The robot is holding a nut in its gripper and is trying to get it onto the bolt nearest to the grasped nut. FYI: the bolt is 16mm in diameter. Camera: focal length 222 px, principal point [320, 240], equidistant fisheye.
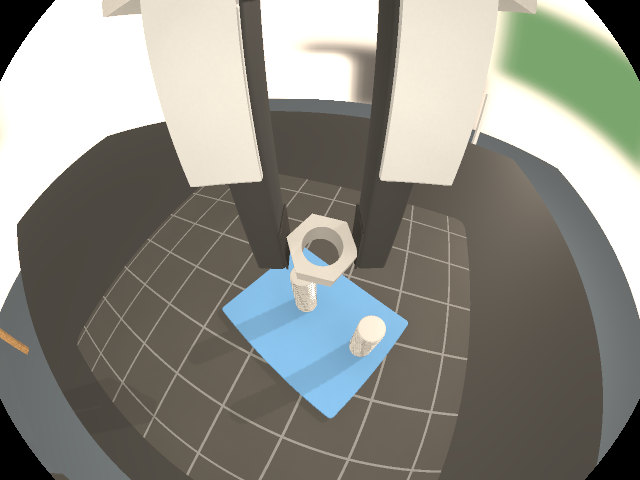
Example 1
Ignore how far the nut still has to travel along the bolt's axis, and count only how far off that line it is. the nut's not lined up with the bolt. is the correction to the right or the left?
to the left

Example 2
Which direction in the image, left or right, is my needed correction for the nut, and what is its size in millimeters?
Left, 9.8 mm

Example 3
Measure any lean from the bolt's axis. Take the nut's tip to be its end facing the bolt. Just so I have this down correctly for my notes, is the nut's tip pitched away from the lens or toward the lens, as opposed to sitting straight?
Away

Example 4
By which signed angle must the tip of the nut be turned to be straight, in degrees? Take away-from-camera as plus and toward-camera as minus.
-20°

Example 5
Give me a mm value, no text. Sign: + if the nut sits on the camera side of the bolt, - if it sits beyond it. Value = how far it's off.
10.5

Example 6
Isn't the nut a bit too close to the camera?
Yes
